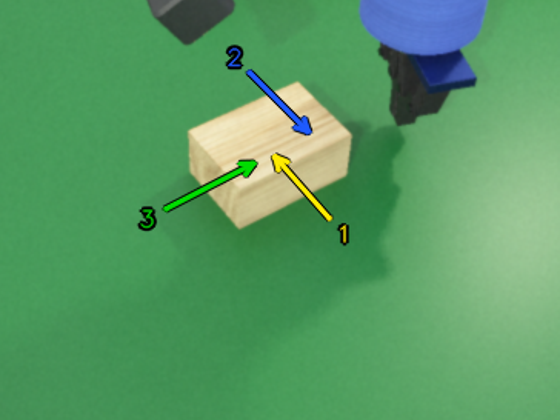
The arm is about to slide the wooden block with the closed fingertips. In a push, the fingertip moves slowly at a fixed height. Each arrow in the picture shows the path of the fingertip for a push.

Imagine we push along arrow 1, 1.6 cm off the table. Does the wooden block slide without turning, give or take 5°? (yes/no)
yes
